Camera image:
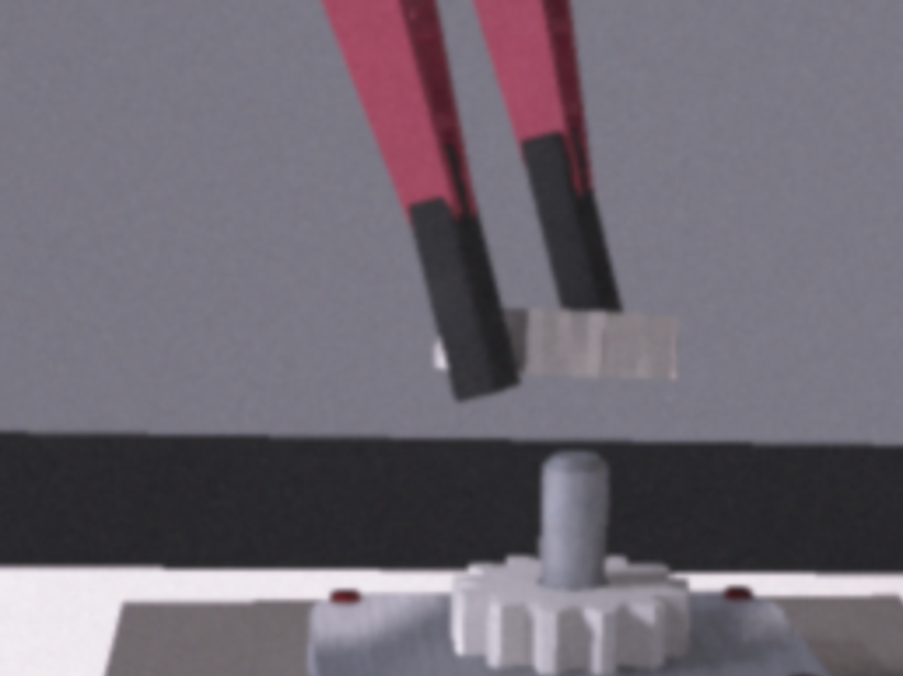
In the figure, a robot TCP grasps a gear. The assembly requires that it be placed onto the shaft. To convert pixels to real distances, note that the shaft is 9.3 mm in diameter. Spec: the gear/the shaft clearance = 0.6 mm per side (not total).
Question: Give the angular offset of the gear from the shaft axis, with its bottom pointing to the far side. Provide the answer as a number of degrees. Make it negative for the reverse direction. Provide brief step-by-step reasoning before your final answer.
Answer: If it were straight, the gear would be seen about 81° from end-on
It's seen about 89° from end-on
Its back end leans 89 - 81 = 8° to the far side, so its bottom points to the near side
Answer: -8
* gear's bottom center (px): (556, 373)
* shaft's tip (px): (576, 455)
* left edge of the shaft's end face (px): (554, 455)
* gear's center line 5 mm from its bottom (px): (558, 338)
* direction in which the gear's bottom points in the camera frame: [-0.05, 1.00, -0.03]
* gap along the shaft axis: 11.7 mm
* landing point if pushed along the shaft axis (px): (554, 453)
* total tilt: 8°
